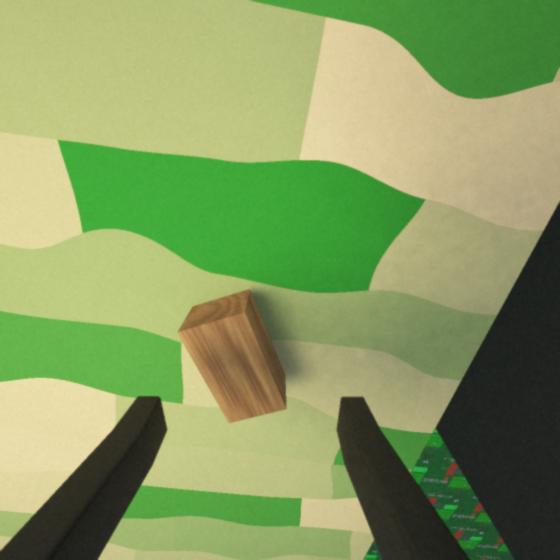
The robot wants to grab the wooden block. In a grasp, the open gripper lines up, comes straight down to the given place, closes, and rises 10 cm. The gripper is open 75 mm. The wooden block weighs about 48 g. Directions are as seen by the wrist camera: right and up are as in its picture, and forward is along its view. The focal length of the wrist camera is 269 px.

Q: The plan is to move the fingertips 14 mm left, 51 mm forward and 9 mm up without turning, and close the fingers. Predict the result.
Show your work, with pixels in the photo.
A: Open fingertips: (177, 358) and (298, 359)
Their height above the table: 15 mm
Way in: clear.
The fingers overlap it by 14 mm from their tips.
Width at the pads: 46 mm
Once gripped, the pads press on it about 10° from head-on.
Weight: about 48 g
Center of mass: (239, 357), 1 mm horizontally from the middle of where it's gripped
The pads can hold that.
Answer: It's held firmly, and lifts cleanly.

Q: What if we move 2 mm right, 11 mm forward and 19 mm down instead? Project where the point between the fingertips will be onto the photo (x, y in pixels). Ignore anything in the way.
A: (257, 443)

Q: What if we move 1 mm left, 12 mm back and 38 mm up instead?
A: (245, 332)

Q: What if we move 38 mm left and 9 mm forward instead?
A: (172, 404)

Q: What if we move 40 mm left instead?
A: (159, 414)
